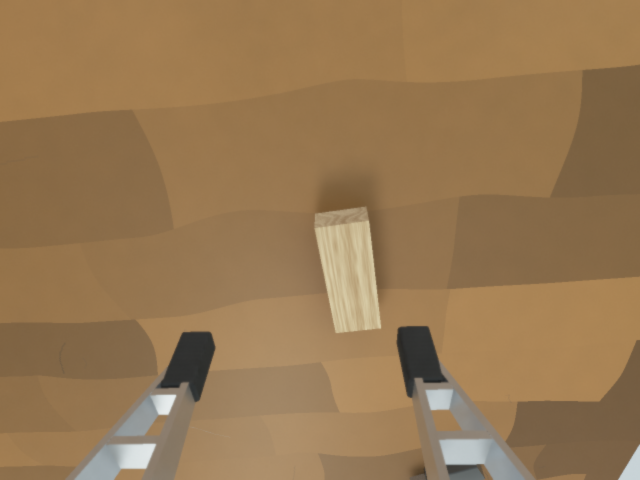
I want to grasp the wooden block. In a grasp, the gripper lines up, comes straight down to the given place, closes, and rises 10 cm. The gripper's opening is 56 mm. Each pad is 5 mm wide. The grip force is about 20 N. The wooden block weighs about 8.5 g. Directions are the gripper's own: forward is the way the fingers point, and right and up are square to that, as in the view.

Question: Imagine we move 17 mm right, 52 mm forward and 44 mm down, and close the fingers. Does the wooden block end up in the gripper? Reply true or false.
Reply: true
